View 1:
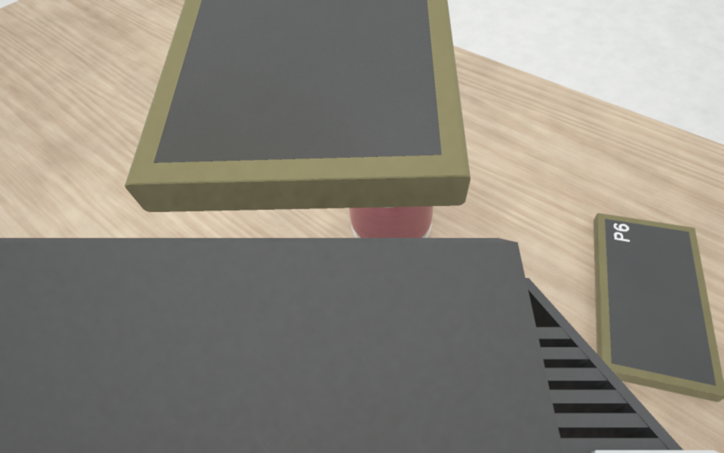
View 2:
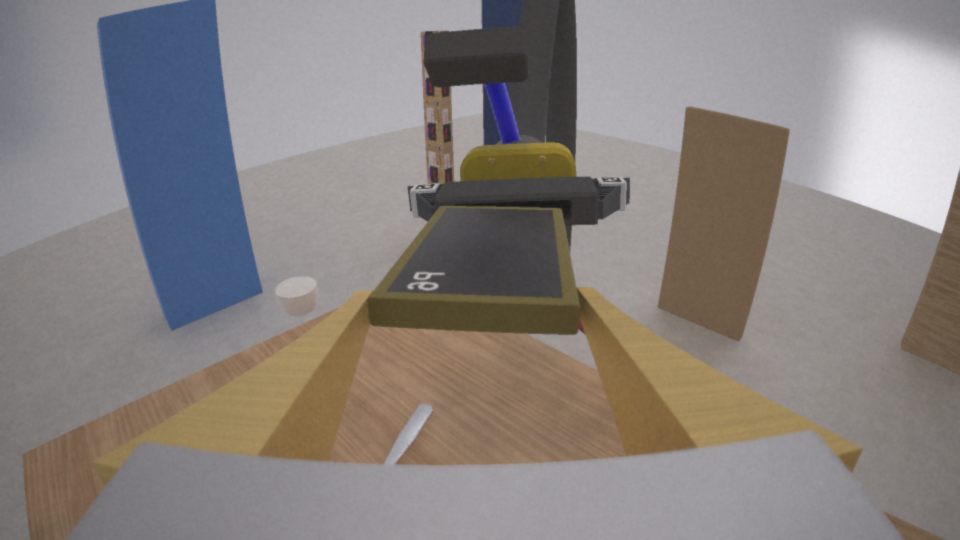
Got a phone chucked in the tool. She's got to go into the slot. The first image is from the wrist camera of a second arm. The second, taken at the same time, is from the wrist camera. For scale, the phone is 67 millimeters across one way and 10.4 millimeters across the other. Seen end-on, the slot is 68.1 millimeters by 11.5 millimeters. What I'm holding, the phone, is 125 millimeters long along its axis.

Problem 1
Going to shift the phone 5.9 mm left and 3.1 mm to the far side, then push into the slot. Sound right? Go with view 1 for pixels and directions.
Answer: Not yet. Tilt the phone's back end 3 degrees to the far side, pivoting on its tip. Turn it 3 degrees counterclockwise, as seen from its back end. Then make that move, and push it straight in.
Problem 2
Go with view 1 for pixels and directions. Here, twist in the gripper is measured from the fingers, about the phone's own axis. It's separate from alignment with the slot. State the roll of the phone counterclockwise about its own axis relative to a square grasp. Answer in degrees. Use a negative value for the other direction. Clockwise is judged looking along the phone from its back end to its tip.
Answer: 0
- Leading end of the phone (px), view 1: (297, 195)
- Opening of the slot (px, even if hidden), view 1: (258, 259)
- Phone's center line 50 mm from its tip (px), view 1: (313, 31)
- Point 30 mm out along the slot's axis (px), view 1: (275, 141)
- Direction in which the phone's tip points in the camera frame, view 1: [-0.01, 0.86, -0.51]
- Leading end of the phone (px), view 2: (499, 216)
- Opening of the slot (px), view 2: (512, 211)
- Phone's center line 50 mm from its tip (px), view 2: (492, 243)
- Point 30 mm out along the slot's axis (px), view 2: (510, 228)
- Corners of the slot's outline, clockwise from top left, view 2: (452, 204), (572, 199), (572, 219), (454, 223)
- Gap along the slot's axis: 13.5 mm
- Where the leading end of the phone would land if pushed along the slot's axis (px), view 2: (501, 208)
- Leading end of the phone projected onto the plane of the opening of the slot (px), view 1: (292, 254)
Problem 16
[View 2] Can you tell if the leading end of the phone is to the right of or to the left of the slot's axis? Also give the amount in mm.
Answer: Left, 6.6 mm
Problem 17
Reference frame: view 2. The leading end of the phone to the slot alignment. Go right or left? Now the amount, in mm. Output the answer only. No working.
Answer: Right, 6.6 mm
